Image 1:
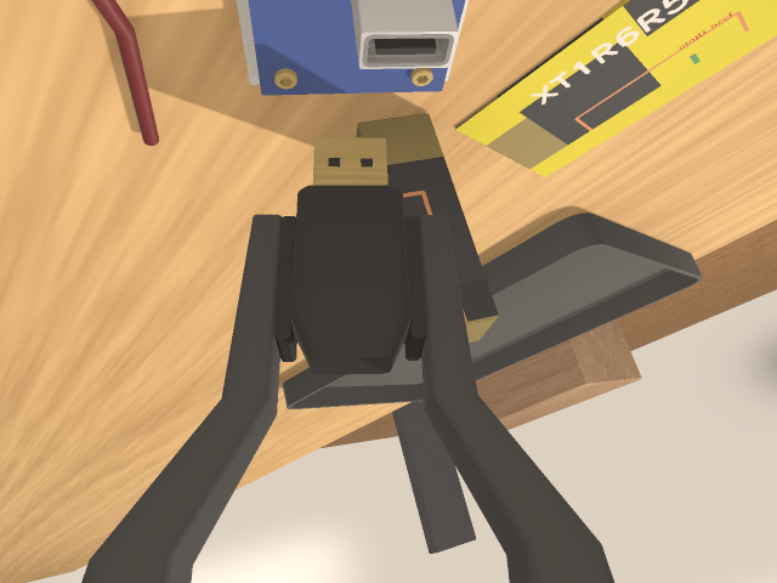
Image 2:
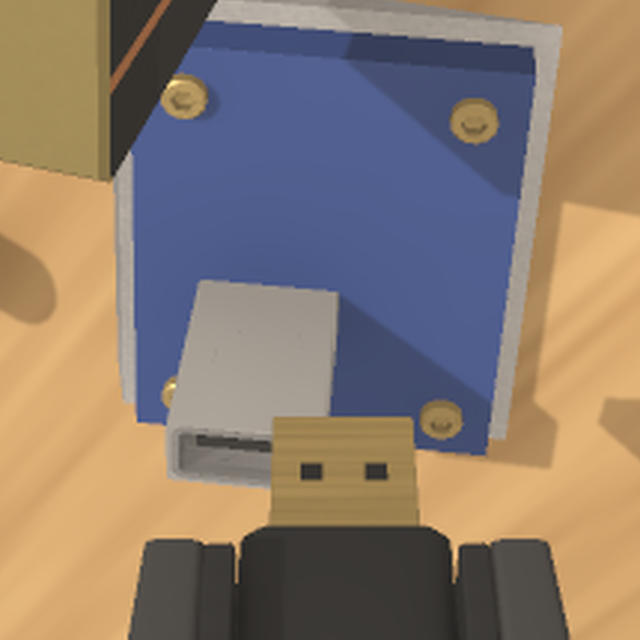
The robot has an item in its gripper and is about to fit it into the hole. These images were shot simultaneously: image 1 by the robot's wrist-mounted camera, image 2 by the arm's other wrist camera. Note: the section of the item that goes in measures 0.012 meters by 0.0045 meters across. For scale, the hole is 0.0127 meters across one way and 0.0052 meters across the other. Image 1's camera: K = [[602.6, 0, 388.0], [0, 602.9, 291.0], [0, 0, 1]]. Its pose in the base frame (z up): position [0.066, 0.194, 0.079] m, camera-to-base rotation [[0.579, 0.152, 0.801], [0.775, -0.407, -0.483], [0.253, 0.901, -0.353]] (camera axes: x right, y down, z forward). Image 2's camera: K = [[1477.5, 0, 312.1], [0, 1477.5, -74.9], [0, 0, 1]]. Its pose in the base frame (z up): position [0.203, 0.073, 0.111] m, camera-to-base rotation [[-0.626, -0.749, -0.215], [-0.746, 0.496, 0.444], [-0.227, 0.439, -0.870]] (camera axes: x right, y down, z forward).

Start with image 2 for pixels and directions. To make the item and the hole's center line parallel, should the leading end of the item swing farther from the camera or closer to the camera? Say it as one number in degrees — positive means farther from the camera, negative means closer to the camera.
6
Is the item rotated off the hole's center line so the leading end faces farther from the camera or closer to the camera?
Closer
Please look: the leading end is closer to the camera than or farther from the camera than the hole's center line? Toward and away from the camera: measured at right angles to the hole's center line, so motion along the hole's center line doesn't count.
Closer
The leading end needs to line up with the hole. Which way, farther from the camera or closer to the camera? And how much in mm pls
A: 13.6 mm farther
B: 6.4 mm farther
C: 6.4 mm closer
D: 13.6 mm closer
A
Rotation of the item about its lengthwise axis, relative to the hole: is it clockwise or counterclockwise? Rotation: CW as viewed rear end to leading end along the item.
Counterclockwise
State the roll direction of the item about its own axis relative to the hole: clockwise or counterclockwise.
Counterclockwise
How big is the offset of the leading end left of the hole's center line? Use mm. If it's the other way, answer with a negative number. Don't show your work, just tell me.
-8.5
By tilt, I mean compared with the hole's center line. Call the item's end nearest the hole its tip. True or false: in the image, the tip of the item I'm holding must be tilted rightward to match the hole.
True
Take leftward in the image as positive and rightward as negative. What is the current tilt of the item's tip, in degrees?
6°
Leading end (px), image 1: (350, 145)
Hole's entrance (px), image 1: (407, 50)
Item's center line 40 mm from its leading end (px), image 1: (351, 364)
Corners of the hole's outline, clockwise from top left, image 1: (368, 38), (450, 37), (444, 62), (366, 63)
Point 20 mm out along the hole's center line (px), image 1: (425, 156)
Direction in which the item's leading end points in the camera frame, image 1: [-0.03, -0.87, 0.48]
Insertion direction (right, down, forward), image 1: [-0.11, -0.92, 0.38]
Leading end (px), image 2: (342, 431)
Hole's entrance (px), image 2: (244, 458)
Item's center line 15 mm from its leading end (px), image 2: (345, 592)
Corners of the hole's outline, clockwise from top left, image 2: (178, 432), (311, 445), (309, 484), (178, 471)
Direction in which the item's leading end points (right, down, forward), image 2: [0.00, -0.55, 0.83]
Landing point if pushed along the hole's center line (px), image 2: (348, 364)
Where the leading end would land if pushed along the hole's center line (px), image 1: (346, 107)
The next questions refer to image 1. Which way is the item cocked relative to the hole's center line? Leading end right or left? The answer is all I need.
Right
